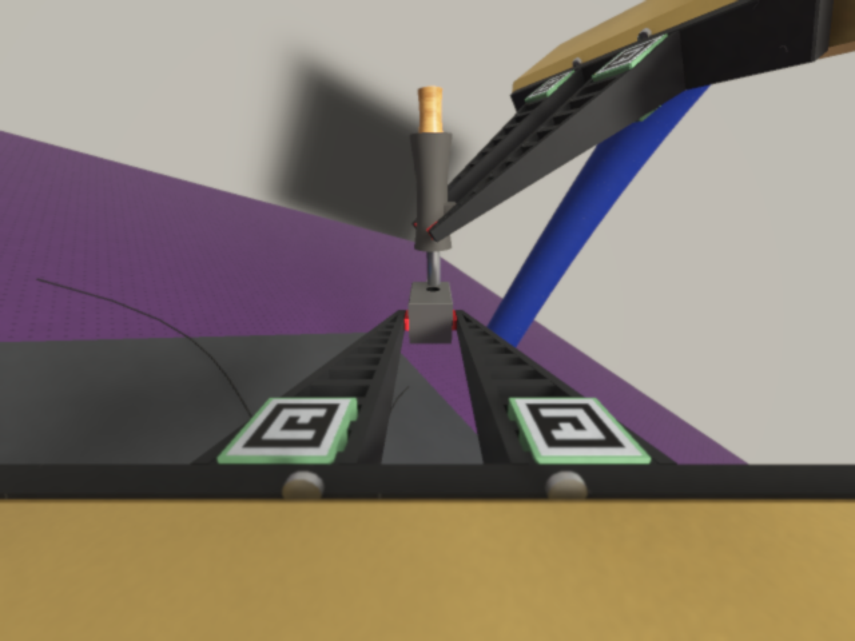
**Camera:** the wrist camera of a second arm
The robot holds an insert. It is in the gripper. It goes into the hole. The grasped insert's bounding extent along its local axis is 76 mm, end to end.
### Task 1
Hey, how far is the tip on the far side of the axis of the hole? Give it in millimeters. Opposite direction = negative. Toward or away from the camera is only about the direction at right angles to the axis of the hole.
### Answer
1.8
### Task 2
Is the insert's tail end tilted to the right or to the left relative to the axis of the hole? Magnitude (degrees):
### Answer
1° left
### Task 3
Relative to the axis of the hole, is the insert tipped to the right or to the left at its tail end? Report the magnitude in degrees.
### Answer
1° left
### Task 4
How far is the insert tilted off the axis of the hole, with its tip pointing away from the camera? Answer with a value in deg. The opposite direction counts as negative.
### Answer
0
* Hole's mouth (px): [433, 289]
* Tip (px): [433, 284]
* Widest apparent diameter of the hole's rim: 14 px
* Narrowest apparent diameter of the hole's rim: 5 px
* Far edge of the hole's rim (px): [433, 286]
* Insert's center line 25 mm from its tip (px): [432, 229]
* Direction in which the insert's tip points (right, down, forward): [0.03, 0.91, 0.41]
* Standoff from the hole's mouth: 1.9 mm
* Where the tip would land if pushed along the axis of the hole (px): [433, 287]
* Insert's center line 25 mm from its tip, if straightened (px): [434, 229]
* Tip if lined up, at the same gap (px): [433, 285]
